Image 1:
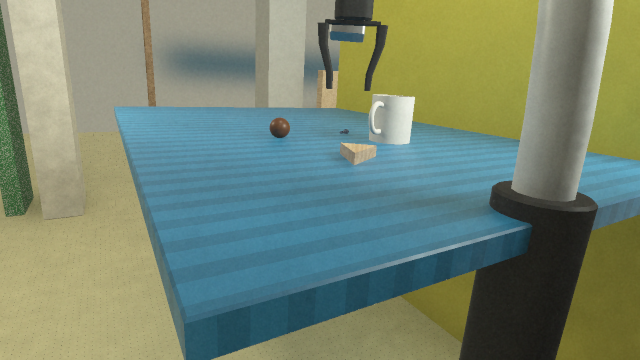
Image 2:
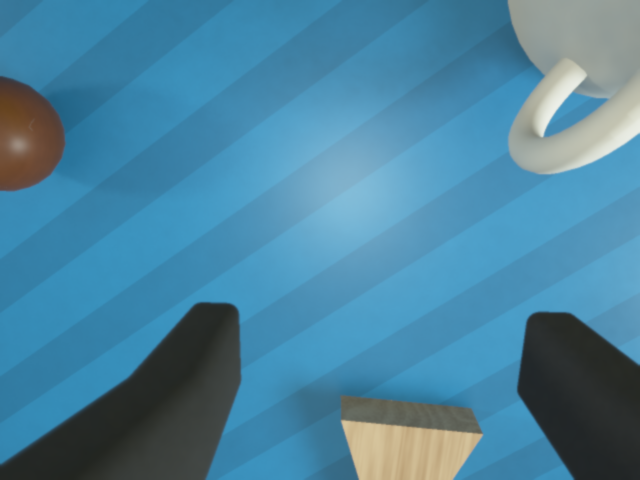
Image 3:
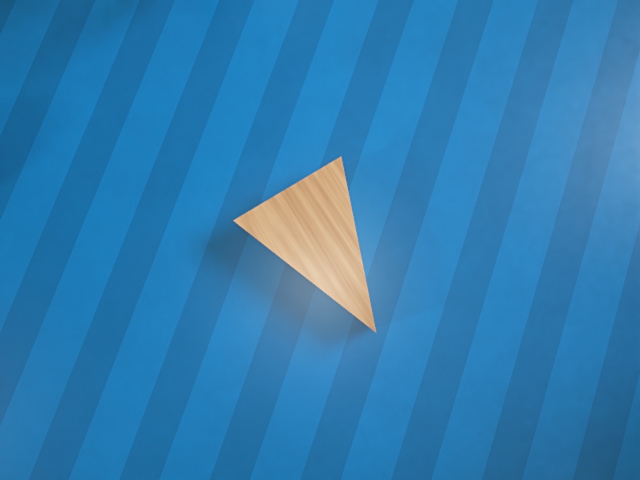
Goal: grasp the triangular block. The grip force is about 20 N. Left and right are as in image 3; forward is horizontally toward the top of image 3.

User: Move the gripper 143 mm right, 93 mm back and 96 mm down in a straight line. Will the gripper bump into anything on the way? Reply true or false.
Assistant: true
